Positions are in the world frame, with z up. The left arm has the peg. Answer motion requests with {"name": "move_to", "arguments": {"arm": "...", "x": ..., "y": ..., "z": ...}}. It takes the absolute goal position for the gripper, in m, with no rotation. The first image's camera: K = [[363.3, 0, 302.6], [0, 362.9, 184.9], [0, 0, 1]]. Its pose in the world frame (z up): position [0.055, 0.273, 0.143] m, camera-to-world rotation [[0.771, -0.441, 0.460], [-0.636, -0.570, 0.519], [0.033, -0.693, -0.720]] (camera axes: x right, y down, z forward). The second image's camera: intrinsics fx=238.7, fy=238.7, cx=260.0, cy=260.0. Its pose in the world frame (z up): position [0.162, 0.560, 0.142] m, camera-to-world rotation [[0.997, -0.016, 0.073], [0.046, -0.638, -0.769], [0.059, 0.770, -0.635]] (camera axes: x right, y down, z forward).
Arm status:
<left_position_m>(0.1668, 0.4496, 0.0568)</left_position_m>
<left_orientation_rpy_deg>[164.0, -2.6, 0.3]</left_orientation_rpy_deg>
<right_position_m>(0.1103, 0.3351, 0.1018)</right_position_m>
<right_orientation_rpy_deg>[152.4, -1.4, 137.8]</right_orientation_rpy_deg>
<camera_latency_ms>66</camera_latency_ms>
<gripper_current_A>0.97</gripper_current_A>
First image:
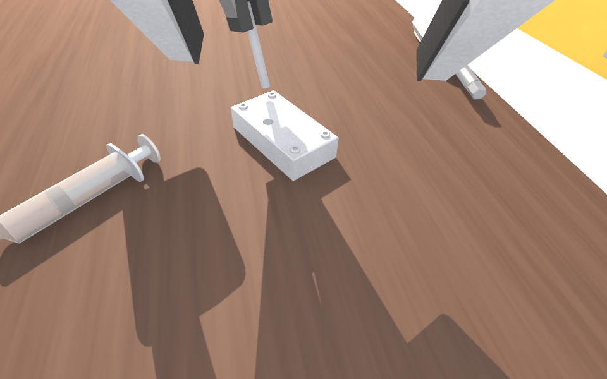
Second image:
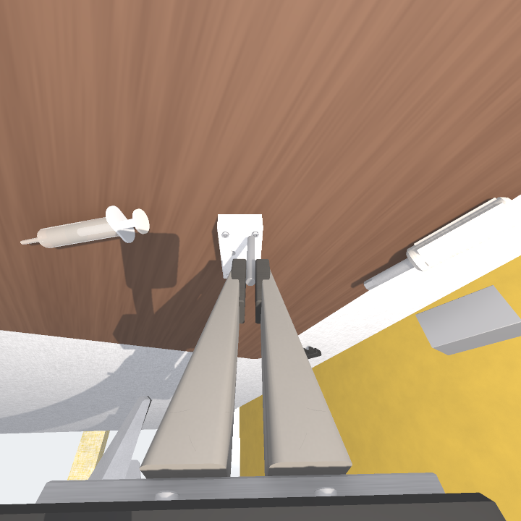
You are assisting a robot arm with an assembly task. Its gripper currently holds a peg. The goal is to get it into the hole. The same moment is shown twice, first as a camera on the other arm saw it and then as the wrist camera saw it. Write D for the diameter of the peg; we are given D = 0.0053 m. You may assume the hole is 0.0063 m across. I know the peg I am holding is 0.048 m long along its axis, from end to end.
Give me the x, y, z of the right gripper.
(0.1103, 0.3351, 0.1018)
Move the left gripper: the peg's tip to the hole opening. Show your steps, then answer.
Now at (0.1668, 0.4496, 0.0568)
Move by (-0.0149, -0.0226, -0.0066)
x: 0.1668 - 0.0149 = 0.1519
y: 0.4496 - 0.0226 = 0.4270
z: 0.0568 - 0.0066 = 0.0502
So: {"name": "move_to", "arguments": {"arm": "left", "x": 0.1519, "y": 0.4270, "z": 0.0502}}
